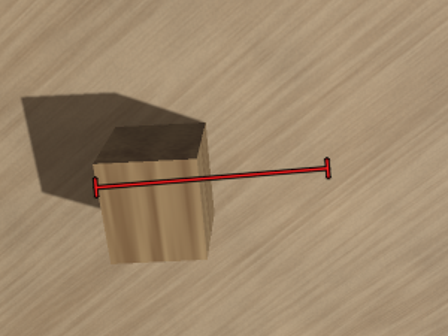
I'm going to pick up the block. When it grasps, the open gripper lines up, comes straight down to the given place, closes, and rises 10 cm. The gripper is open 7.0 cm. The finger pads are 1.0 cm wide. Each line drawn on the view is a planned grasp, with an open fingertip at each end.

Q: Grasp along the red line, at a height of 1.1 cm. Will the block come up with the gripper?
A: Yes.
